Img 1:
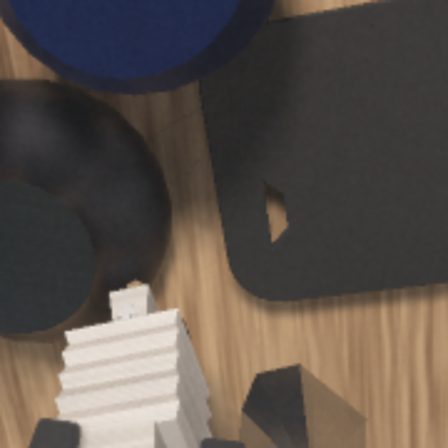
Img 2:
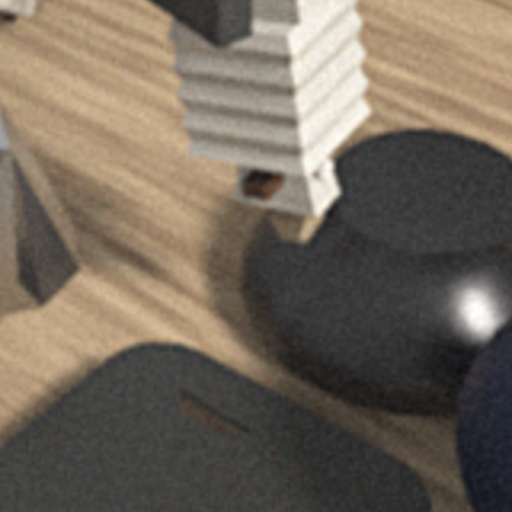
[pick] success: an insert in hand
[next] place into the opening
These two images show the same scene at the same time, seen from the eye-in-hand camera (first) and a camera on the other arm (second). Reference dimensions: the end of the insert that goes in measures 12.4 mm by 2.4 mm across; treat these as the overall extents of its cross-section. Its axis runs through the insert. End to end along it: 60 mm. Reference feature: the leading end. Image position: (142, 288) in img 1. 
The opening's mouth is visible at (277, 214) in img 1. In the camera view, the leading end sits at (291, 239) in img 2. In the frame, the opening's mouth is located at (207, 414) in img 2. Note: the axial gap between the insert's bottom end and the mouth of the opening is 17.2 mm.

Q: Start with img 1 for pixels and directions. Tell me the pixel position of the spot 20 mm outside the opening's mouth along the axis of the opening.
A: (284, 255)
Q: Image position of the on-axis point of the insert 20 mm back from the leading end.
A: (139, 356)
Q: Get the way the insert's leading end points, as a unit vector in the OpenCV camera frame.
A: [0.07, -0.59, 0.81]
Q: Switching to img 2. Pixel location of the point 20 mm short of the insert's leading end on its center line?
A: (279, 142)
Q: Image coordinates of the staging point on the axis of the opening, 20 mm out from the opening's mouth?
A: (210, 330)
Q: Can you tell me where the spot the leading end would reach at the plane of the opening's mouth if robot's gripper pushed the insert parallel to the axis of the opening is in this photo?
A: (286, 311)
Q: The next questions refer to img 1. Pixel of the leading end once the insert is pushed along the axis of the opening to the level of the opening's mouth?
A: (147, 251)
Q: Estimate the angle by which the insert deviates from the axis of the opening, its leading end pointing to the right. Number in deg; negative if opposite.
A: -2
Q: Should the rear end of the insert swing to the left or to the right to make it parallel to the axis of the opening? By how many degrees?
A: 2° left
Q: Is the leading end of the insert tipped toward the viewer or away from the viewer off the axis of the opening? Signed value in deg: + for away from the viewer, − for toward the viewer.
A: -11
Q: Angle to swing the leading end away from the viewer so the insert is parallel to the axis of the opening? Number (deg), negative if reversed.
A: +11
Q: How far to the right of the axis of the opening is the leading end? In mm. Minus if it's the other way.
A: -29
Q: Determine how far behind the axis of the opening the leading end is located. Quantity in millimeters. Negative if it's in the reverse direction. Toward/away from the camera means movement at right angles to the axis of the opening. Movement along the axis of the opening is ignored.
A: +10
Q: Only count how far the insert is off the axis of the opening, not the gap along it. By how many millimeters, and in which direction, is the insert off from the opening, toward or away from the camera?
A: 10 mm away from the camera
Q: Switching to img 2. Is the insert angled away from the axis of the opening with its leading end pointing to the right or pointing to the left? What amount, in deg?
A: 10° right
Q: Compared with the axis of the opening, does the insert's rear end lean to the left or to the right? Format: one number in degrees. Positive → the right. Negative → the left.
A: -10
